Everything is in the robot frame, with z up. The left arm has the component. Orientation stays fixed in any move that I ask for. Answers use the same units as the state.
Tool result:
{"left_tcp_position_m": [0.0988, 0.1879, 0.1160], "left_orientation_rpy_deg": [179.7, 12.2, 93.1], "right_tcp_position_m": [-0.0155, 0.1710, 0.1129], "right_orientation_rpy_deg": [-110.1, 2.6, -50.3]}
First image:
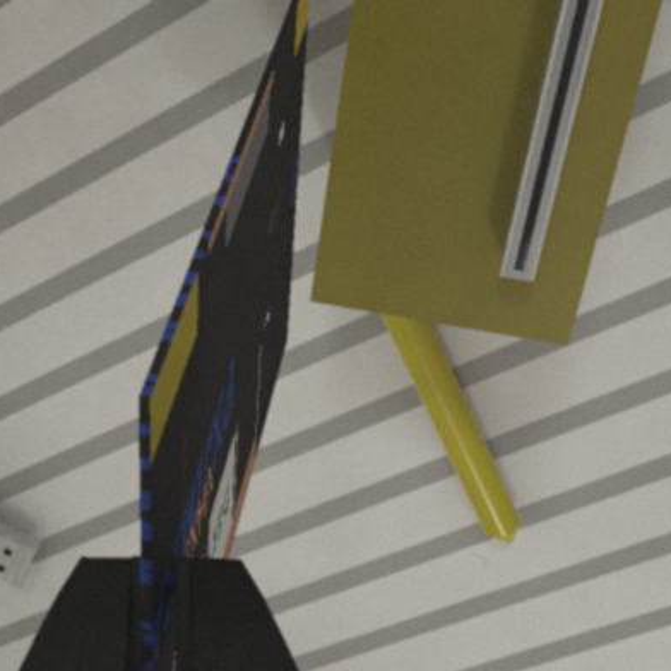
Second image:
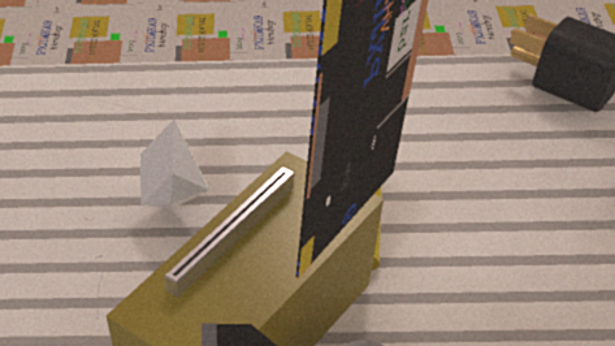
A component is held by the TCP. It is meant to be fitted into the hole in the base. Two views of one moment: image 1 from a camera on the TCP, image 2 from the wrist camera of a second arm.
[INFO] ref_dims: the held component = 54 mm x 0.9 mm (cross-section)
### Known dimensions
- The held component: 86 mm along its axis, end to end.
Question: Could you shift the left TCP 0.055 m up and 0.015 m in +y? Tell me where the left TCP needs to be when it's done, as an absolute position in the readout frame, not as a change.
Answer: [0.0988, 0.2029, 0.1710]
